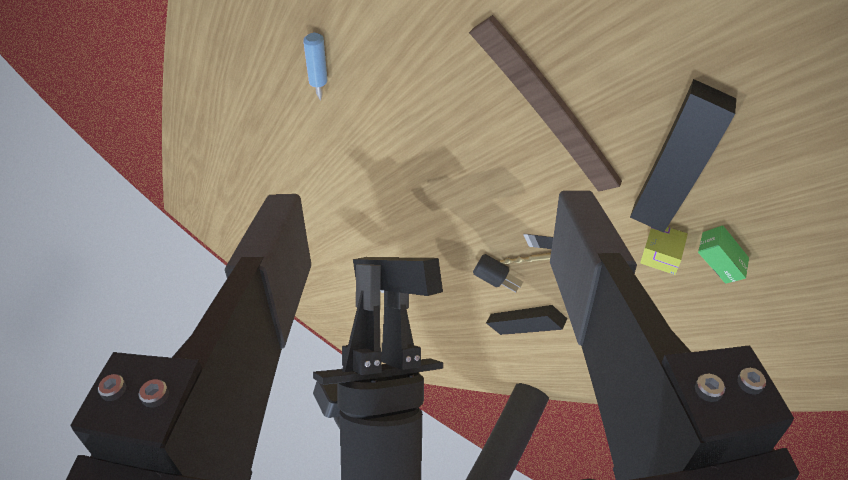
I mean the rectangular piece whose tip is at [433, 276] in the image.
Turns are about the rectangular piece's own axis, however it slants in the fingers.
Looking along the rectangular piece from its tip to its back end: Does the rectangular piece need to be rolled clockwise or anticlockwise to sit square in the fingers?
Clockwise
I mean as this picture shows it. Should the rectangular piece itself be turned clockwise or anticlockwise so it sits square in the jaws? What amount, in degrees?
Clockwise, 11°
